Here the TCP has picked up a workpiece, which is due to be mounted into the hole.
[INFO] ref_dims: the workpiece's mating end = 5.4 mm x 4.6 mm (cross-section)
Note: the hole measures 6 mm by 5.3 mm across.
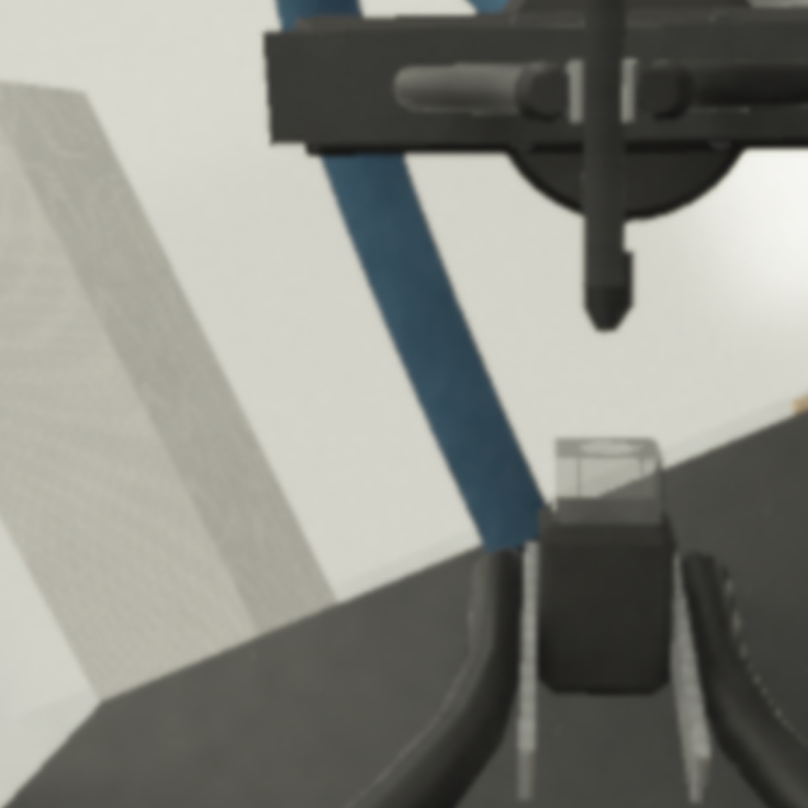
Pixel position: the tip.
(604, 331)

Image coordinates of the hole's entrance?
(607, 447)

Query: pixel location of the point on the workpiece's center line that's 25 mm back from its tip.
(604, 80)

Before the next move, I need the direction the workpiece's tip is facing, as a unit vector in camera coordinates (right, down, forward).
[0.02, 0.96, 0.27]

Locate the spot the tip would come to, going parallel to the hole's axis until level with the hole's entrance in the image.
(601, 425)

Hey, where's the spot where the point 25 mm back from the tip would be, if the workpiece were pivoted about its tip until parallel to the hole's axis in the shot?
(610, 81)

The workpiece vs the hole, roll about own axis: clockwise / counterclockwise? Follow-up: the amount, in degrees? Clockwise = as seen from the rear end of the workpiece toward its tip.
Can't tell exactly from this view: somewhere between 18° clockwise and 14° counterclockwise. A closer look or another angle would help.

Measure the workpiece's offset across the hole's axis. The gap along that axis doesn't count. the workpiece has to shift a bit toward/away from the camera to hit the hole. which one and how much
toward, 10 mm

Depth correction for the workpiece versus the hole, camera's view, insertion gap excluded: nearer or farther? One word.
nearer
